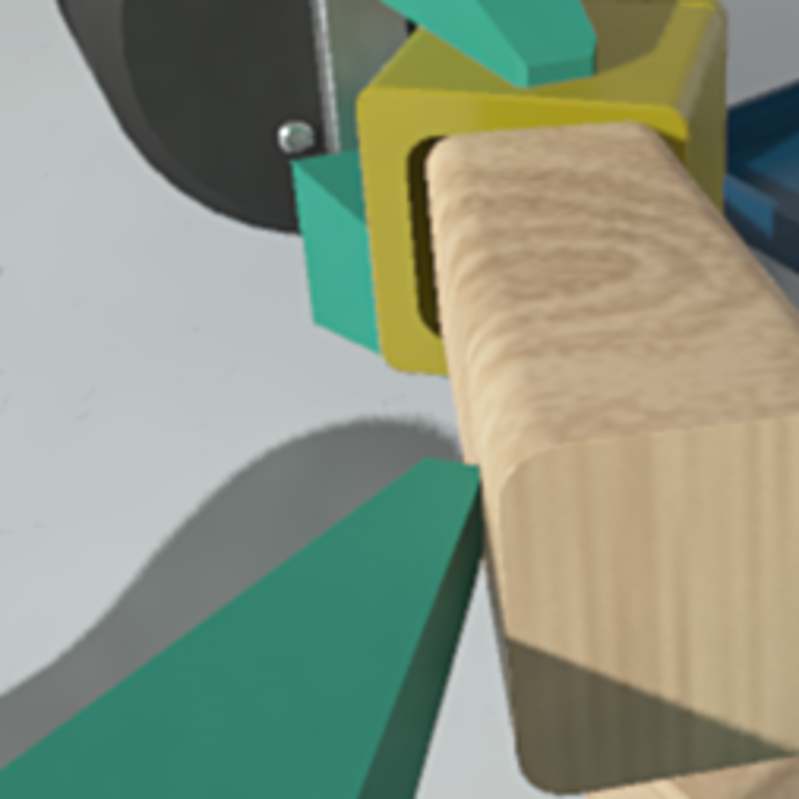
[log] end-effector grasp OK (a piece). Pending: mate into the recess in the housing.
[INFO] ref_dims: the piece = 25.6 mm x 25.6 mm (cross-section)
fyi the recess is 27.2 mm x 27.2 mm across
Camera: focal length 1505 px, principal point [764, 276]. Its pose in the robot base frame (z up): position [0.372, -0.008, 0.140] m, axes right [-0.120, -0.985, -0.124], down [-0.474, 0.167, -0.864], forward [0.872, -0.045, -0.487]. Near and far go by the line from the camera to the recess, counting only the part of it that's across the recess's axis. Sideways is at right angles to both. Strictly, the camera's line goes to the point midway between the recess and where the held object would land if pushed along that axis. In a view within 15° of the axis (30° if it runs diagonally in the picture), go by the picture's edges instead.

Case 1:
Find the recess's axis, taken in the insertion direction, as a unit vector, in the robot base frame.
[0.98, -0.21, -0.03]
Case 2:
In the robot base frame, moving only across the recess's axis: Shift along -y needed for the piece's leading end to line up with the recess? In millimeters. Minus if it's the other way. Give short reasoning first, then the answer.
Move right ≈ -2.2 mm, along [-0.19, -0.81, -0.55]
Move farther from the camera ≈ 5.9 mm, along [0.09, 0.55, -0.83]
y: -2.2 × -0.81 + 5.9 × 0.55 = 5.0 mm
Answer: -5.0
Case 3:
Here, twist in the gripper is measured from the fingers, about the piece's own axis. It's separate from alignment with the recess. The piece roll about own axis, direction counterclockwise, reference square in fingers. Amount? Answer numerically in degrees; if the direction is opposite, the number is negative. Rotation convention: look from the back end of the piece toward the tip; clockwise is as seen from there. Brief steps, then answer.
Across its tip, its midline runs from [434, 251] to [666, 230]
Square in the fingers, that would run from [434, 233] to [665, 247]
So it's rolled about 9° counterclockwise
Answer: +9
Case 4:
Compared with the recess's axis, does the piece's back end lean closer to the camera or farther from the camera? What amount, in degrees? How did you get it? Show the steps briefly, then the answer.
Tip at [552, 240]
50 mm back along its center line: [632, 430]
If it were straight, that would be at [422, 516]
The difference has a component of 137.7 px closer to the camera
At about 9.87 px/mm, that's 137.7 / 9.87 = 14.0 mm
Its back end leans asin(14.0 / 50) = 16° that way, so its tip points farther from the camera
Answer: Closer, 16°
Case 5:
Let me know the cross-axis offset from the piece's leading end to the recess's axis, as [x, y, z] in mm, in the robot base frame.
[0.9, 5.0, -3.6]
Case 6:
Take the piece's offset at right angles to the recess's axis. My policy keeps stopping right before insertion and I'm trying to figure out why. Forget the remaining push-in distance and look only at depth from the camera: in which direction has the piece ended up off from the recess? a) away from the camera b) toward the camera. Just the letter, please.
b
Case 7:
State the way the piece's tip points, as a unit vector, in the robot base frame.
[0.98, 0.16, -0.13]
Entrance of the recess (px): [526, 248]
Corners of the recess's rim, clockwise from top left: [402, 132], [642, 149], [642, 357], [419, 340]
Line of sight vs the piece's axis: 19°
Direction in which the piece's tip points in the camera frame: [-0.26, -0.33, 0.91]
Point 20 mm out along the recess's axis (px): [482, 336]
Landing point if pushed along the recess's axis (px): [563, 217]
